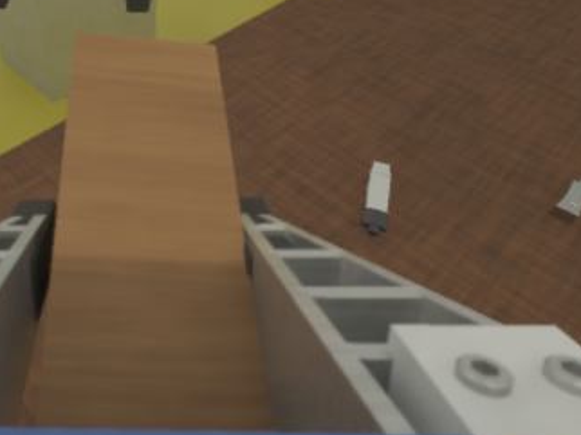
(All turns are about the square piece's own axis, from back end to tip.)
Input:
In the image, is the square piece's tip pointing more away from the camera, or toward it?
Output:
away
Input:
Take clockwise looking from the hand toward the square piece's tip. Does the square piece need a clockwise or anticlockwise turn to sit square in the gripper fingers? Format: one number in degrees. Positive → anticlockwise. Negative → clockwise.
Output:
+9
